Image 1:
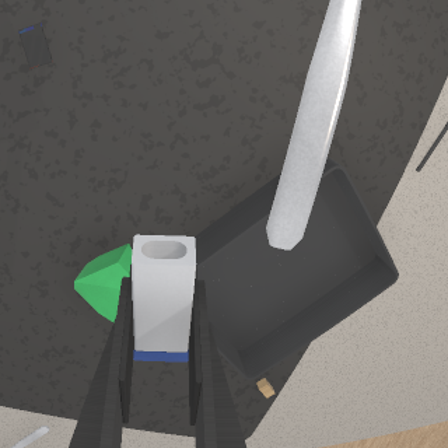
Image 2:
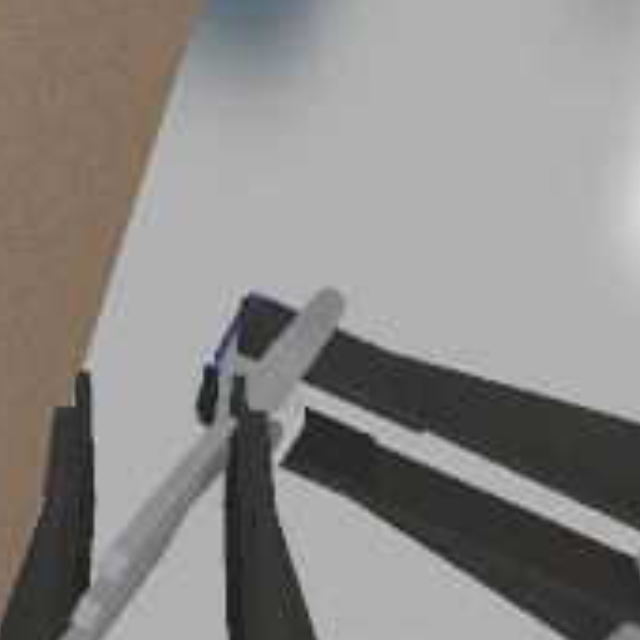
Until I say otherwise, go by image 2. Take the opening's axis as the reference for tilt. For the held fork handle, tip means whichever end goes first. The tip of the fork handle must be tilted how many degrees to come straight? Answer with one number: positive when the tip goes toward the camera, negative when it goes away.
+17°
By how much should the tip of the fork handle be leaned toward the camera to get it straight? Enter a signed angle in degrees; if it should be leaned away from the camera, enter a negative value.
17°
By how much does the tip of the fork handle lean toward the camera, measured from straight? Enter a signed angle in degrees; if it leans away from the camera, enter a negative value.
-17°
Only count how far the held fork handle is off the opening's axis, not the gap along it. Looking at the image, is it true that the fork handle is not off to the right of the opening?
No
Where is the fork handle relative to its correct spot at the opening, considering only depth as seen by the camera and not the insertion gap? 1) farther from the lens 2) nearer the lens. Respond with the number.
2
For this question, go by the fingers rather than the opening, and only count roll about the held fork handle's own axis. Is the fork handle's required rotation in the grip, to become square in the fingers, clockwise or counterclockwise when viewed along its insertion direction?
Counterclockwise
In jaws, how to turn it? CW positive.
-26°
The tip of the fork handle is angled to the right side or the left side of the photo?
It is angled to the right side.
